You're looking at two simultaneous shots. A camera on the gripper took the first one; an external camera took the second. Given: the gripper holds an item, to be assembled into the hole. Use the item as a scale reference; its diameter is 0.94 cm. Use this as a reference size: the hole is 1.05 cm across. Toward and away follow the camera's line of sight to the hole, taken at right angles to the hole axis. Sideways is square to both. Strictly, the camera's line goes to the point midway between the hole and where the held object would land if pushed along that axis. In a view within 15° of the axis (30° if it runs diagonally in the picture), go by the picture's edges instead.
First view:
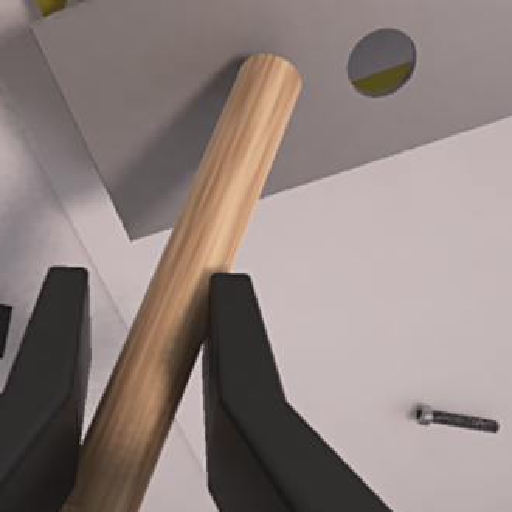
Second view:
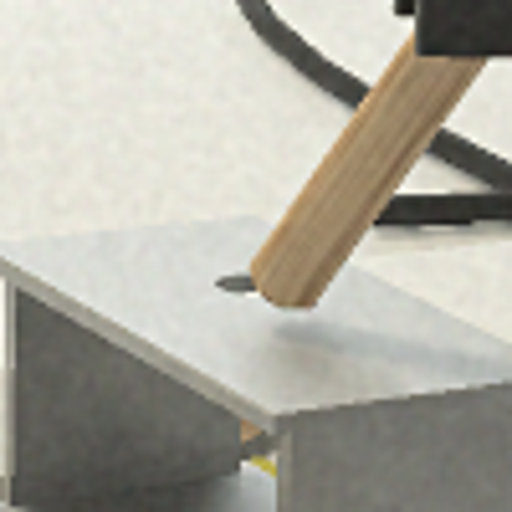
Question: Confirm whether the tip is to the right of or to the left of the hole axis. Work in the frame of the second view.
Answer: right

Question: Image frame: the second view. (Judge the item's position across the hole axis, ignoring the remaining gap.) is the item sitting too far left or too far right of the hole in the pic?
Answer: too far right

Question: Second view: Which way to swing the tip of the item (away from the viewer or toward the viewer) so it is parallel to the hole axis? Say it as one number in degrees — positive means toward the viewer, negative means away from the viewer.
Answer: 18.2

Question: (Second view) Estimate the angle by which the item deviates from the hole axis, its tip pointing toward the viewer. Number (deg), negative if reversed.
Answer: -18.2

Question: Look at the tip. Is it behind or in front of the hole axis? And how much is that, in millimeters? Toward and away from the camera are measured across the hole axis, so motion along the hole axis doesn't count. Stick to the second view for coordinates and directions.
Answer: 16.9 mm in front

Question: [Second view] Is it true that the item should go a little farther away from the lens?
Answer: Yes

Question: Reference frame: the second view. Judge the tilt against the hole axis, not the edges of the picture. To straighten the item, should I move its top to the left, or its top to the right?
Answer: Top to the left

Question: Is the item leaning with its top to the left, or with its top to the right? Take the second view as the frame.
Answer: Top to the right
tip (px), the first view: (273, 72)
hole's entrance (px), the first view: (381, 63)
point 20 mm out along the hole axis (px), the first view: (413, 116)
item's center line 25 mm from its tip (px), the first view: (219, 205)
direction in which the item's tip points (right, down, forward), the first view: [0.35, -0.87, 0.35]
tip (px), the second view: (277, 291)
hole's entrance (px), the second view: (258, 284)
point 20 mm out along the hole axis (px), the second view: (264, 129)
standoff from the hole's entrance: 4.0 mm
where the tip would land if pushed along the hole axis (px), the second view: (276, 323)
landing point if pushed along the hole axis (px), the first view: (270, 63)
